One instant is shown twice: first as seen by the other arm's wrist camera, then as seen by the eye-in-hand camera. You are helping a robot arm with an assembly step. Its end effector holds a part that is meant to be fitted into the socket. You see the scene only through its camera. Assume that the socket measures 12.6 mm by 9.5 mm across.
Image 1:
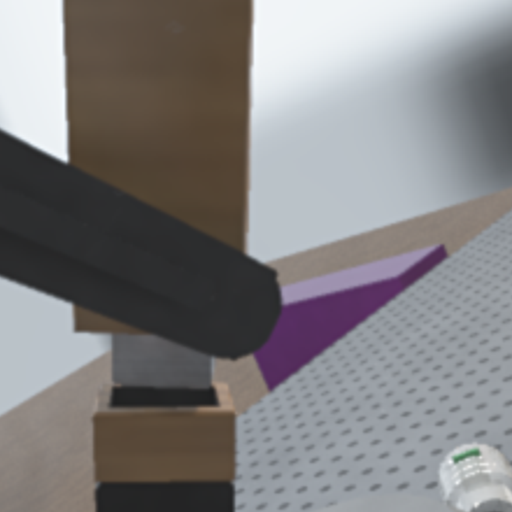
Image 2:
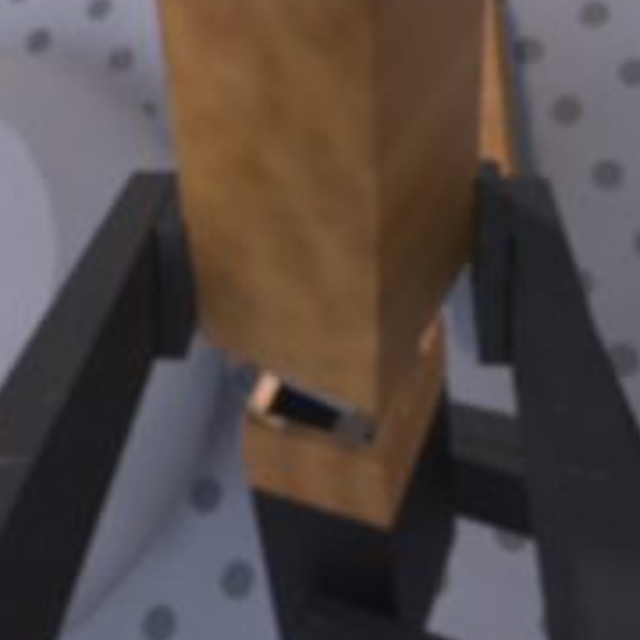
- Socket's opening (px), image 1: (163, 396)
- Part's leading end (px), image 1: (165, 376)
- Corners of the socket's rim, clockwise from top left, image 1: (111, 386), (215, 385), (220, 407), (107, 408)
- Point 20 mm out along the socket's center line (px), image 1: (162, 223)
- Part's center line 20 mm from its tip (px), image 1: (165, 202)
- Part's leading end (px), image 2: (342, 346)
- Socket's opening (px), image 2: (343, 366)
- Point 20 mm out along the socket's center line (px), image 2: (323, 199)
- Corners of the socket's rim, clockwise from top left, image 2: (319, 295), (420, 321), (371, 445), (262, 413)
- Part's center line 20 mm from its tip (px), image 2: (336, 178)
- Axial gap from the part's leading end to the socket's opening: 2.4 mm
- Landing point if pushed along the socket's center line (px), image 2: (344, 364)
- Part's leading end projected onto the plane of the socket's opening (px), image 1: (165, 396)
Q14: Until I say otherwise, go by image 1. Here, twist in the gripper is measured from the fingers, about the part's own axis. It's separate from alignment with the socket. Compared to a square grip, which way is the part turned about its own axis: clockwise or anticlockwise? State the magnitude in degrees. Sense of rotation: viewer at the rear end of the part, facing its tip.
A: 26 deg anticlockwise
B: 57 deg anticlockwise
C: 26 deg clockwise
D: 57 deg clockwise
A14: C
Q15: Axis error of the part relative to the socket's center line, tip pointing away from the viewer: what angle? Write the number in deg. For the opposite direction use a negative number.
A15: 3
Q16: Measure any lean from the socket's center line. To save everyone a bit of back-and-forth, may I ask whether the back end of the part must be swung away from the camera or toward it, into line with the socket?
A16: Away
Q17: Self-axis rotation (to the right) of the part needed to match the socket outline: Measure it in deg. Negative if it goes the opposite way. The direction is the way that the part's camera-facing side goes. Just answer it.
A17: 7
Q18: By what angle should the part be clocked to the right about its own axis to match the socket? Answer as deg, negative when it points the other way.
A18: 7
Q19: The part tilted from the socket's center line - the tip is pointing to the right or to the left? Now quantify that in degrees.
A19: 0 deg
